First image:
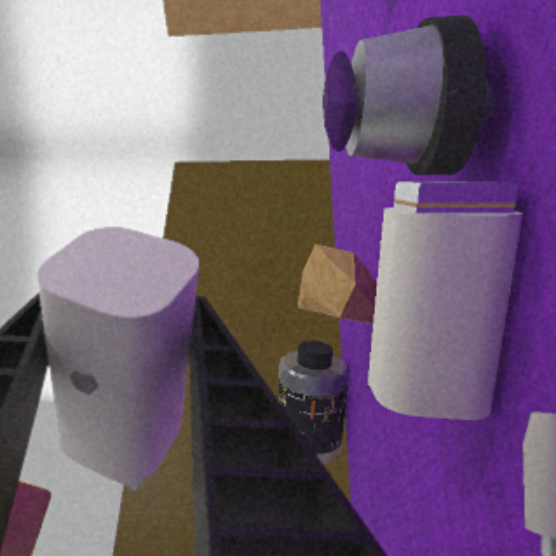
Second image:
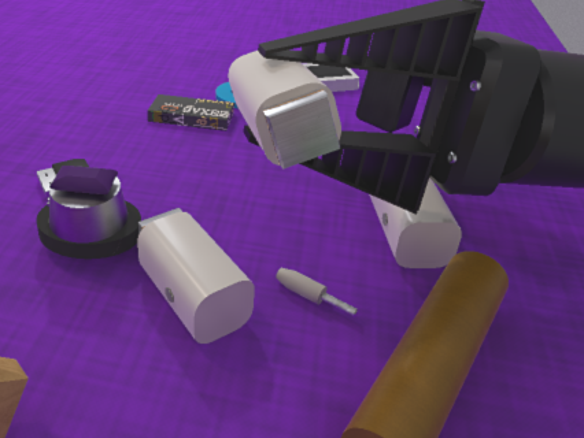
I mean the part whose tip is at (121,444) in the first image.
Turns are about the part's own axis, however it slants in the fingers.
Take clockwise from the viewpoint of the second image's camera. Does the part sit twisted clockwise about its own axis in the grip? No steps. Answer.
No
